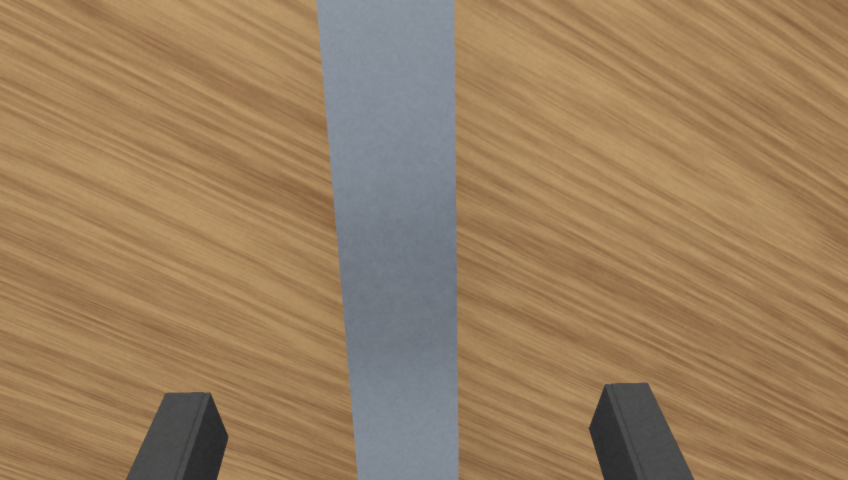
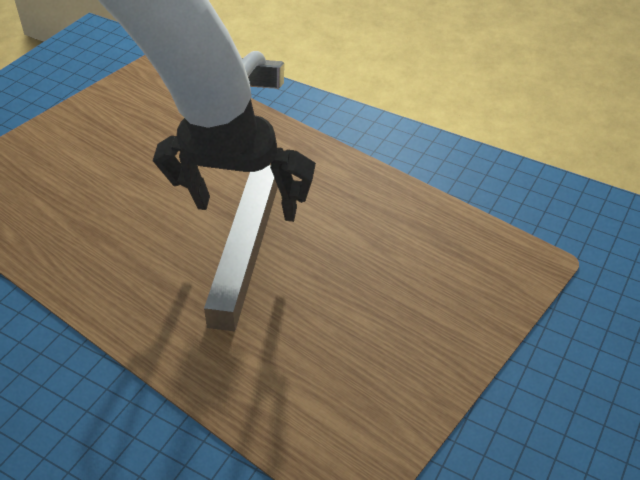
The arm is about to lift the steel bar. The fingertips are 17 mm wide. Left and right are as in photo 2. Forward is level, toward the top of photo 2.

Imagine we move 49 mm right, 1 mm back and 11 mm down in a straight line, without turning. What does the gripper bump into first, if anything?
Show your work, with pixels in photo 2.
Path of the gripper's tip: (247, 208) to (295, 216)
Height above the table: 50 mm to 39 mm
Nothing is in the way.
Answer: Nothing
